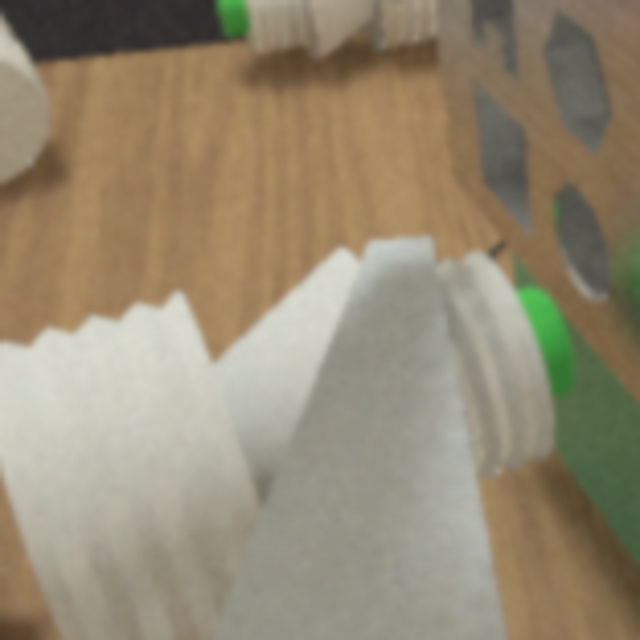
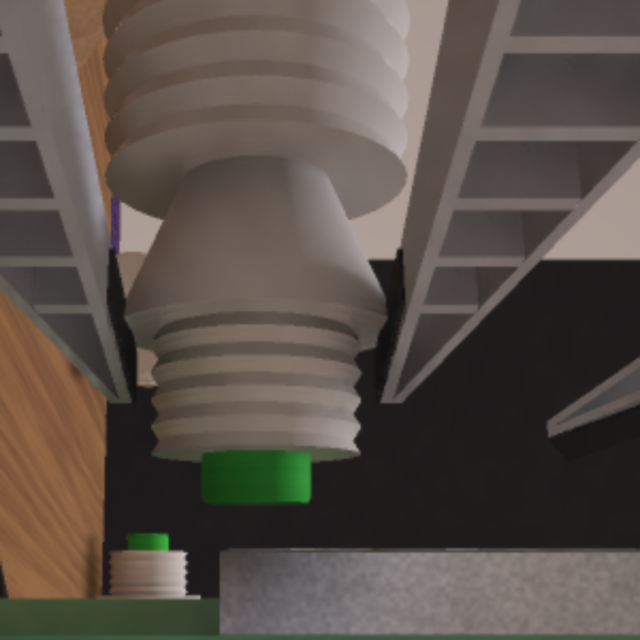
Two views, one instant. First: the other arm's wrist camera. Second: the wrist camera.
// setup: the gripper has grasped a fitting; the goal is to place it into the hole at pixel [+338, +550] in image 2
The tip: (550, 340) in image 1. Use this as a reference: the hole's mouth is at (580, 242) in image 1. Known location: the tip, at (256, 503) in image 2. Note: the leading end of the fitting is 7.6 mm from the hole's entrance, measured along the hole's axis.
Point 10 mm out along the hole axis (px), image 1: (521, 261)
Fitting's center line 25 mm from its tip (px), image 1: (397, 393)
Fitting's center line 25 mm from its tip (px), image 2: (256, 344)
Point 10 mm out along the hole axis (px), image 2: (338, 489)
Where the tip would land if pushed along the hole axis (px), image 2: (256, 550)
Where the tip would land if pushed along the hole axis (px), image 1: (593, 325)
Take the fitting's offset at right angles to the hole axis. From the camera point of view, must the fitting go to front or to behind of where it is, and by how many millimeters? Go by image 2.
To behind, 4.4 mm
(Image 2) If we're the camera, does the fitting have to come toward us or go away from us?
away from us
